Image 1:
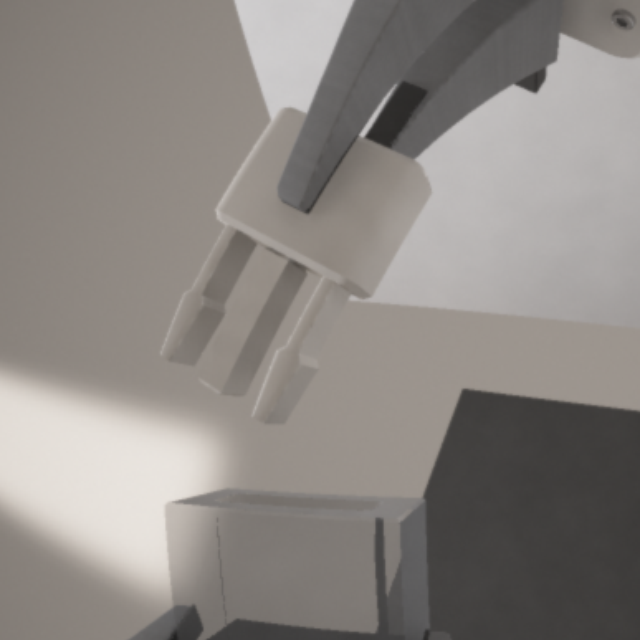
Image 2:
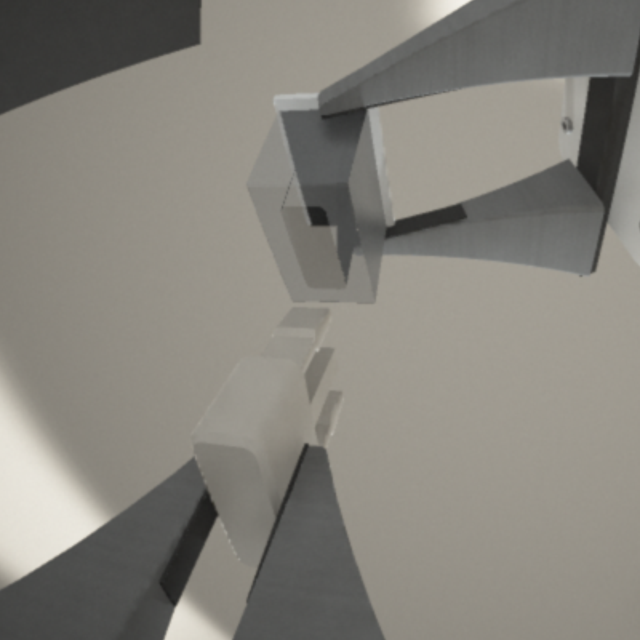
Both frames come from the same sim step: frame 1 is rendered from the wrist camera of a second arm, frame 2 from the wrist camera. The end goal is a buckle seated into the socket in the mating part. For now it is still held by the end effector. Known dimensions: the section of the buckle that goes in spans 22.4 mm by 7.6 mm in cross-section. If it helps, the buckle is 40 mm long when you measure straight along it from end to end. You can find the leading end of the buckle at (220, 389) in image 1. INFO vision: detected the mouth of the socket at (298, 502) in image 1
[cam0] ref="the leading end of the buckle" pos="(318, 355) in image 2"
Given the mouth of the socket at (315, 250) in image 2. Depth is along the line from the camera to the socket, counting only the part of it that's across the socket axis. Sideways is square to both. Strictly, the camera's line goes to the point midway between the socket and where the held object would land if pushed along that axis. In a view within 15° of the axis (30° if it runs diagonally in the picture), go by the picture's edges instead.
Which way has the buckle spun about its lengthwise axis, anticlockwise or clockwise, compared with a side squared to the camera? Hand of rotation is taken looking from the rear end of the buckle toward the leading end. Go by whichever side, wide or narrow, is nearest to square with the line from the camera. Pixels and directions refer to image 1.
clockwise
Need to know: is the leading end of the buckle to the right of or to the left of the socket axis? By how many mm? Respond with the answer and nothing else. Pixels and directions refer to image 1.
11.1 mm left
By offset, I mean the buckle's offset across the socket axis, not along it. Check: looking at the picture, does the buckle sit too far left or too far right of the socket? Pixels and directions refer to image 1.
Too far left
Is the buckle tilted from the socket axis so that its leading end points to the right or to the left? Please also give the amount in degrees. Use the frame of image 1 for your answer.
24.8 degrees left
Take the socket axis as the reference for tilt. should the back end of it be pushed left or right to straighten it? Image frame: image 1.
left
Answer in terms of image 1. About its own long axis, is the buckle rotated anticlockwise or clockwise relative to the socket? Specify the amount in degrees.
0.0 degrees
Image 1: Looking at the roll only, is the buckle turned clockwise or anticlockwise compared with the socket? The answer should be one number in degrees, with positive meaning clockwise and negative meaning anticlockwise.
0.0
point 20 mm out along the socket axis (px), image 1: (298, 356)
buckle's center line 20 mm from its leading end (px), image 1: (284, 264)
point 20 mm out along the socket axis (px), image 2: (294, 342)
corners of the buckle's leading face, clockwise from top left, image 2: (291, 306), (331, 308), (344, 400), (307, 398)
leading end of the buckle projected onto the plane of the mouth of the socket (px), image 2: (330, 290)
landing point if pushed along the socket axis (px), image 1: (221, 497)
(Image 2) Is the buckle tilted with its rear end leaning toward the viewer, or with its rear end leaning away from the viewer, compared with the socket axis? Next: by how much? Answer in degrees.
25.7 degrees toward
